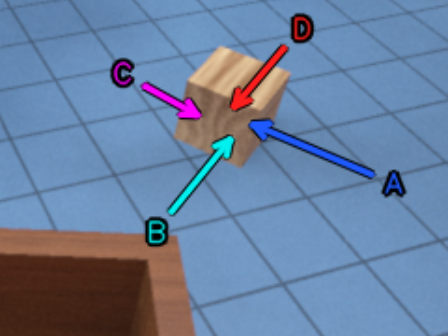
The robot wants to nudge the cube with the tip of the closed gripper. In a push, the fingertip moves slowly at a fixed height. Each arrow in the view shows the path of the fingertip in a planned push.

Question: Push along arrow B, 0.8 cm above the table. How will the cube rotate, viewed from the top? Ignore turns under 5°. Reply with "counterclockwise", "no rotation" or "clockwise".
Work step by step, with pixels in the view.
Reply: The push goes from [171, 211] to [230, 139].
In the view, it goes mostly up.
The center of mass is at [230, 106]. Projected to the push's height, it's at [226, 118].
The push's line passes right of the center of mass.
Pushing up, right of the center of mass, turns it counterclockwise.
Answer: counterclockwise
